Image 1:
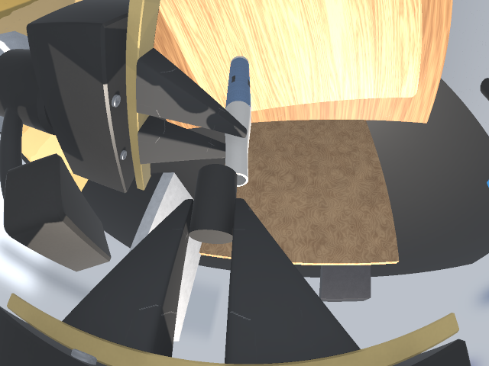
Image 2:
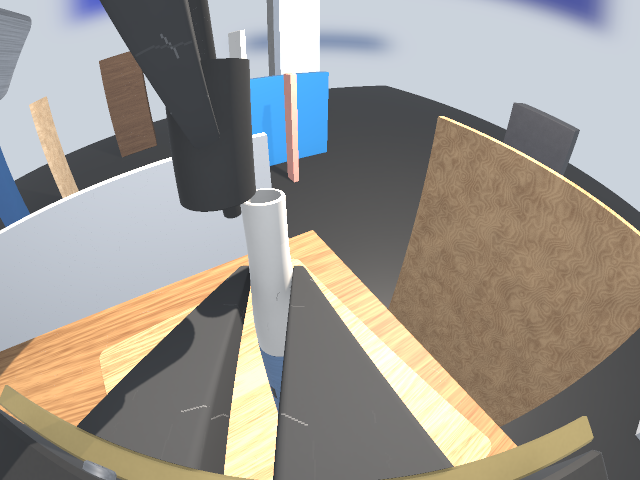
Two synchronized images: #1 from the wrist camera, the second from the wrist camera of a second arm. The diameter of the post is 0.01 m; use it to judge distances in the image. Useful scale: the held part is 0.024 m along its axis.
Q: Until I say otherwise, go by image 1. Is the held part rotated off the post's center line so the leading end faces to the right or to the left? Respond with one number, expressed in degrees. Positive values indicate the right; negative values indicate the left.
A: +1.1
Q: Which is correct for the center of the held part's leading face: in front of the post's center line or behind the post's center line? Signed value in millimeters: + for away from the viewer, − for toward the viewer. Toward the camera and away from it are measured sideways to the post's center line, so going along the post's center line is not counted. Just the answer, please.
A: -8
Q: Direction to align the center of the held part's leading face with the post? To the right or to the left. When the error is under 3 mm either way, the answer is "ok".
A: Right
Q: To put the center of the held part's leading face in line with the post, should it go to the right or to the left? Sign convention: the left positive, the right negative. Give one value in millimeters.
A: -7
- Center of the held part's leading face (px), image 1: (217, 175)
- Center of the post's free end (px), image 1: (236, 180)
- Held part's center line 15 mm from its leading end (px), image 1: (213, 212)
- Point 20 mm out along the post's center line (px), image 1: (235, 225)
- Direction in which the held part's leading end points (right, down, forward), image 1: [0.02, -0.83, 0.55]
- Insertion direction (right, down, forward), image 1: [0.00, -0.82, 0.57]
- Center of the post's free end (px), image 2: (262, 195)
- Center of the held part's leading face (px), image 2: (217, 195)
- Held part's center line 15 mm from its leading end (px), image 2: (209, 115)
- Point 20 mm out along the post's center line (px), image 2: (255, 103)
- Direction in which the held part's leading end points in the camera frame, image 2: [-0.01, 0.86, 0.51]
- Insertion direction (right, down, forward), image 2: [0.01, 0.87, 0.50]
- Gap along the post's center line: 4 mm
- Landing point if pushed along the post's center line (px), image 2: (221, 214)
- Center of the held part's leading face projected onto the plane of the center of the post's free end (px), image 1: (218, 167)
